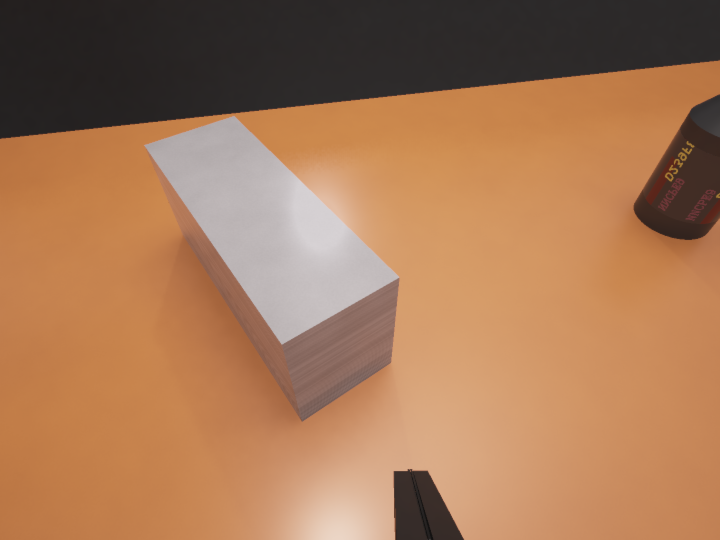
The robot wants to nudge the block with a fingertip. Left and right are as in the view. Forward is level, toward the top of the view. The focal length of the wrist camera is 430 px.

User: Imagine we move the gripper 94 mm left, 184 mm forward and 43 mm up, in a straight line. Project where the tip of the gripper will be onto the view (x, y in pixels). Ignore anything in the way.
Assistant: (212, 91)

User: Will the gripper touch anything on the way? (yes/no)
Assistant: yes

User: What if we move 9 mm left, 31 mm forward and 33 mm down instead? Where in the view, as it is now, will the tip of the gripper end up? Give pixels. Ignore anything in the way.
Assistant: (377, 434)

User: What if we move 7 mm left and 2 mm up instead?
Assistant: (387, 490)

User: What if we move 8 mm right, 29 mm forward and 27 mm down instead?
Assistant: (419, 434)

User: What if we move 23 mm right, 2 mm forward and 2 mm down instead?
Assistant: (478, 485)
